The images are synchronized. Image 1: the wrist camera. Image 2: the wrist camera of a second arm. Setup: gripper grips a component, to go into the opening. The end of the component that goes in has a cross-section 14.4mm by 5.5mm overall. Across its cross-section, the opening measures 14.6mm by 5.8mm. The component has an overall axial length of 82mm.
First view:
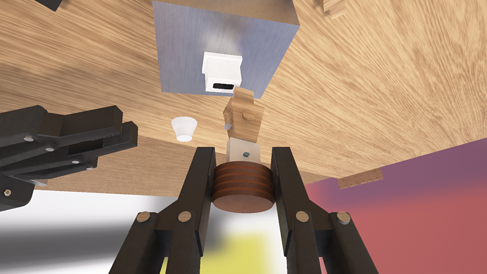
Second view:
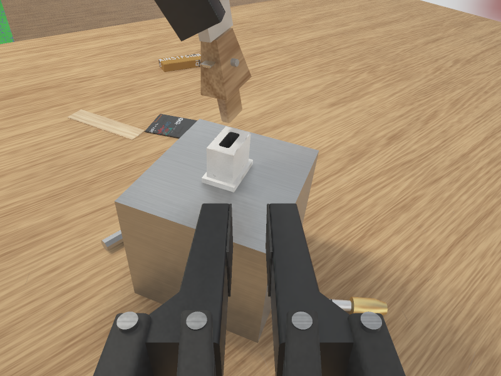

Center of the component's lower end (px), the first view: (243, 91)
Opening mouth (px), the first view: (223, 86)
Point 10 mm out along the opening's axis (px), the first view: (224, 97)
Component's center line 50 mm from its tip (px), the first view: (243, 150)
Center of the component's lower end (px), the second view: (232, 115)
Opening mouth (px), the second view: (229, 139)
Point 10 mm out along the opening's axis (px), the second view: (230, 122)
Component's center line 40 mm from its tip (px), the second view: (218, 43)
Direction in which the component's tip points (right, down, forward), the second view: [0.13, 0.71, 0.70]
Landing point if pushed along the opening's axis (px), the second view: (231, 125)
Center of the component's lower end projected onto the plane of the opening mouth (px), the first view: (242, 84)

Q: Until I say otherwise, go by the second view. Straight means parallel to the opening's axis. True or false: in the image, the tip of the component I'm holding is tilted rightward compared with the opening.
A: True

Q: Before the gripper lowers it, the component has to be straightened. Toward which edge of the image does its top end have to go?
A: Right

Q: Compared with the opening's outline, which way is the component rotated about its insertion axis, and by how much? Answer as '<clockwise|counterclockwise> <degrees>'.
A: clockwise 9

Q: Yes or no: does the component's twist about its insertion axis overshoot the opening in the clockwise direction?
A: Yes

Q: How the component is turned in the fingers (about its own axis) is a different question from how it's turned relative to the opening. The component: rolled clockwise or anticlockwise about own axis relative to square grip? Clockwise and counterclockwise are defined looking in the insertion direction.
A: Clockwise

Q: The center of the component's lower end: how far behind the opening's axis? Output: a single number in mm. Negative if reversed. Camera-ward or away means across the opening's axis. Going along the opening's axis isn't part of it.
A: 13.9

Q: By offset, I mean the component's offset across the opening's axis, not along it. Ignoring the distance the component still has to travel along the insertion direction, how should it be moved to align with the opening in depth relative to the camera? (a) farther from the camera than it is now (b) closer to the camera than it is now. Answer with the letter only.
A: b

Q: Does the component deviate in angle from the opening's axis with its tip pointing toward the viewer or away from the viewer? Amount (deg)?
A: Away, 5 degrees

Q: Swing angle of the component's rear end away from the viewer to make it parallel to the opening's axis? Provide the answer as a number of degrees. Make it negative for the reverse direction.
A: 5
